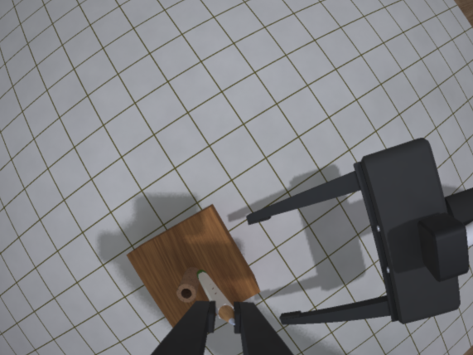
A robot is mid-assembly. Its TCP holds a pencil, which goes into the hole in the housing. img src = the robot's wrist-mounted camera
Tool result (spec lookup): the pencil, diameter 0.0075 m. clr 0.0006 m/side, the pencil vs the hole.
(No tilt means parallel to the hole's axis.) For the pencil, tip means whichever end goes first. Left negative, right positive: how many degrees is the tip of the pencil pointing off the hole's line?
-6°
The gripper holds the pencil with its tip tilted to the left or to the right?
The tip is tilted to the left.
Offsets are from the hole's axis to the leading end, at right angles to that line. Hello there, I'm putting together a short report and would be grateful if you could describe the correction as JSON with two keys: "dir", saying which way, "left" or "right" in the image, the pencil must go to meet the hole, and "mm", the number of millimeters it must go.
{"dir": "left", "mm": 7}
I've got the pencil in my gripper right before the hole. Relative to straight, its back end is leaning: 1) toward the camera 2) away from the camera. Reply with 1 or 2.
1
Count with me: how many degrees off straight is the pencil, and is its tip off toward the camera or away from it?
10 degrees, away from the camera.
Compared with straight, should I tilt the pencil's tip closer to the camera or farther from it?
Closer to the camera.
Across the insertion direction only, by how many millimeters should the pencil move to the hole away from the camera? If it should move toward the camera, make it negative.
+22 mm
